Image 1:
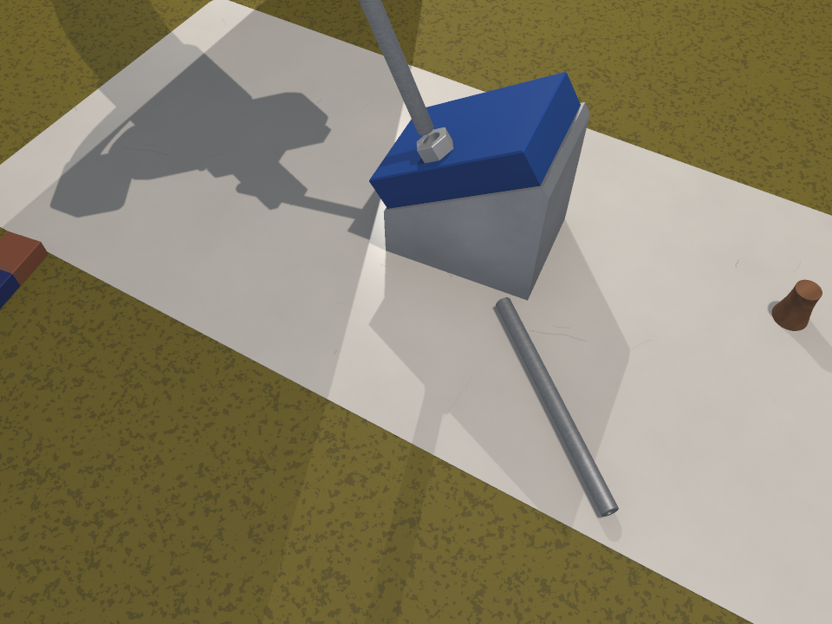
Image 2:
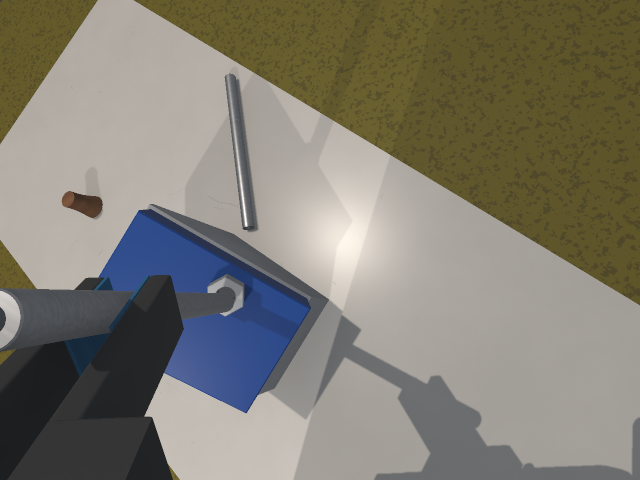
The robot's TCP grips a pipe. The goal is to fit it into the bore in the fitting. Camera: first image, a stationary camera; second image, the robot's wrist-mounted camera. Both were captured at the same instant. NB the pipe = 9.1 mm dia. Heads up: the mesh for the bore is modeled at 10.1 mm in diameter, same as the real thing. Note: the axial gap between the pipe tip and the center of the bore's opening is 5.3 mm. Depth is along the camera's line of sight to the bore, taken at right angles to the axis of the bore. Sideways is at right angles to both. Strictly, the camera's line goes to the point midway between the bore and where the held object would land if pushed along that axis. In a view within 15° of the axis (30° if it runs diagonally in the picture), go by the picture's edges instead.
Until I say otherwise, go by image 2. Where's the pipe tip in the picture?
(224, 302)

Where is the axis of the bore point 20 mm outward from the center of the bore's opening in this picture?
(220, 308)

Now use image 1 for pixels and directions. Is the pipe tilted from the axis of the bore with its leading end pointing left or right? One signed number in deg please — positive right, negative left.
-5.7

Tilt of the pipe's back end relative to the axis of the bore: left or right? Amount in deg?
right, 5.7°

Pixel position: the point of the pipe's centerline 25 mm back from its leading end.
(409, 92)

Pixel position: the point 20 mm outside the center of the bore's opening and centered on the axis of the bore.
(412, 107)

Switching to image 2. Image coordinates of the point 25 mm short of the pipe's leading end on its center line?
(209, 303)

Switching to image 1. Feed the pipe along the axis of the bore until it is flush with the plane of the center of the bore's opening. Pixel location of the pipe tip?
(430, 137)

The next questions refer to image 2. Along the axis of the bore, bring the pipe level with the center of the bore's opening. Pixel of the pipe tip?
(225, 299)

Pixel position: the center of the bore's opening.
(225, 297)

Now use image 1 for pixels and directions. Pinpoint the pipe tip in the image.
(425, 129)

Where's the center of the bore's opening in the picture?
(430, 138)

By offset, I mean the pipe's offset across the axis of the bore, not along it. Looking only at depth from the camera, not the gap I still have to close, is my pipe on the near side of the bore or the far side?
It's on the far side.

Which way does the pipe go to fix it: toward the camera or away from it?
Toward the camera, 1.4 mm.

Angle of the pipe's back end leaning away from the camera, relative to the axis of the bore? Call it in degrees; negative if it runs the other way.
-15.4

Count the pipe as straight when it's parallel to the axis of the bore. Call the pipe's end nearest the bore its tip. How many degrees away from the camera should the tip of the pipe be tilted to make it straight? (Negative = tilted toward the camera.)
-15.4°

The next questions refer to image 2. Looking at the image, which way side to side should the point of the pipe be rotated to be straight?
Left

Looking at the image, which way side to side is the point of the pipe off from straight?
Right
